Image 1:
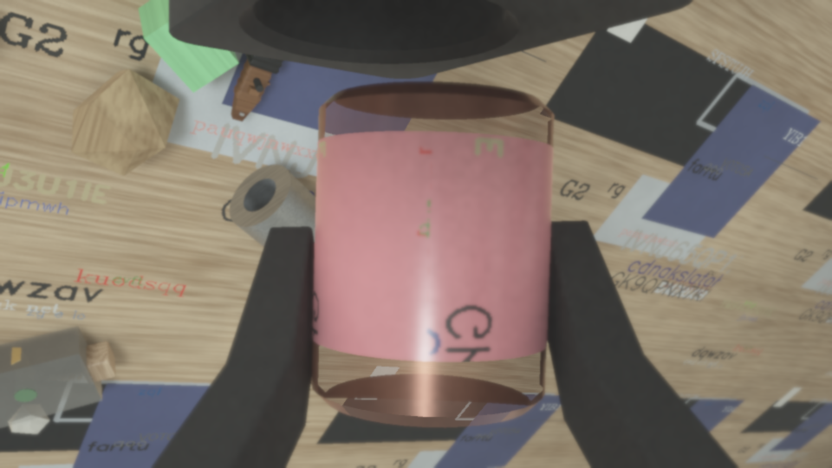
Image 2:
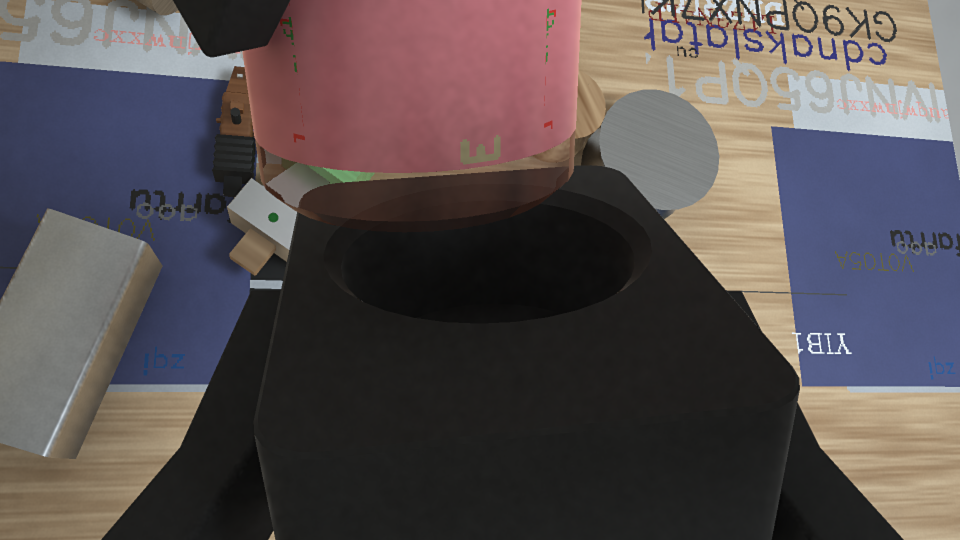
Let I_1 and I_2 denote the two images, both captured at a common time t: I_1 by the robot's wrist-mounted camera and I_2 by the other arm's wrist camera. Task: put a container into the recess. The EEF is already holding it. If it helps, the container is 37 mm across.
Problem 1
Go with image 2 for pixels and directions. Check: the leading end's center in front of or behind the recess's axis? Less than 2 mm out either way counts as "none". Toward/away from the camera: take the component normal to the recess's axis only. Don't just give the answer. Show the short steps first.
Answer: Image 2: leading end at [419, 178], recess at [487, 240]
Image 1: leading end at [436, 103], recess at [380, 31]
Let g be the gap along the axis, d the offset away from image 2's camera, and s the offset to the right in image 2
s ≈ -8.1 mm
In image 2 it looks 7.7 mm out along the axis: 0.91 g + 0.42 d + 0.02 s = 7.7
In image 1 it looks 8.9 mm across the axis (right is positive): -0.64 d - 0.76 s = 8.9
Solving: g = 10.6 mm, d = -4.3 mm
Answer: In front

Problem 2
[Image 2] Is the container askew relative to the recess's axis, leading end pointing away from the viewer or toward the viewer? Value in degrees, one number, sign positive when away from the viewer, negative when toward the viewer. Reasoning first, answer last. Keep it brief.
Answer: If it were straight, the container would be seen about 70° from end-on
It's seen about 71° from end-on
Its tail end leans 71 - 70 = 1° away from the viewer, so its leading end points toward the viewer
Answer: -1

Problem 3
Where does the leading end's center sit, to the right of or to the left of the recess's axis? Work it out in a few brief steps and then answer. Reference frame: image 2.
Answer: Leading end at [419, 178], recess at [487, 240]
Gap along the axis ≈ 10.6 mm
Pushed straight in, it lands at [425, 257]
Its miss has a component of 62.4 px to the left
Scale that way ≈ 7.7 px/mm
Offset = 62.4 / 7.7 = 8.1 mm
Answer: Left
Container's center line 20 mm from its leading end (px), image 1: [432, 228]
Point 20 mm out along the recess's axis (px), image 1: [379, 160]
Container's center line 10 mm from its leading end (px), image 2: [416, 96]
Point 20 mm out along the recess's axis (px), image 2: [482, 90]
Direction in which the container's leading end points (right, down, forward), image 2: [0.01, 0.90, 0.44]
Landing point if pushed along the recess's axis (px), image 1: [436, 36]

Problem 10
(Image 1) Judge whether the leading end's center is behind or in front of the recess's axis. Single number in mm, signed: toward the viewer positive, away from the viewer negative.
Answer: -2.4

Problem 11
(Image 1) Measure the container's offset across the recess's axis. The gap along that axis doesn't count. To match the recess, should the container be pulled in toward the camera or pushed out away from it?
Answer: Pulled in
